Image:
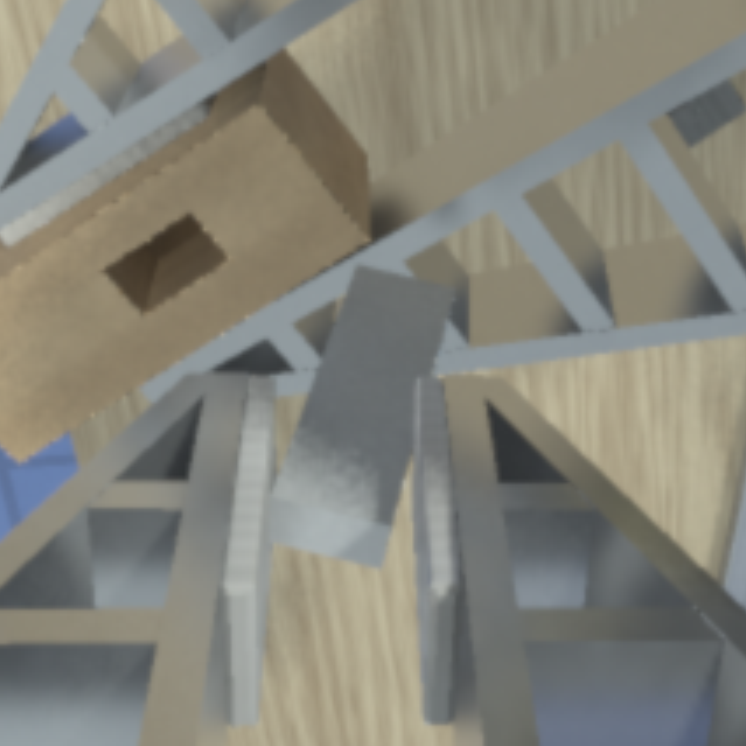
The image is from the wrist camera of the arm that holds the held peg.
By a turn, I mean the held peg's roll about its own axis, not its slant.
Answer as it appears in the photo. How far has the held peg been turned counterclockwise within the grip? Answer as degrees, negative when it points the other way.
-7

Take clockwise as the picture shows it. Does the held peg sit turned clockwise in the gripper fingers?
yes

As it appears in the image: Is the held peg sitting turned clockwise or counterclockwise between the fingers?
clockwise
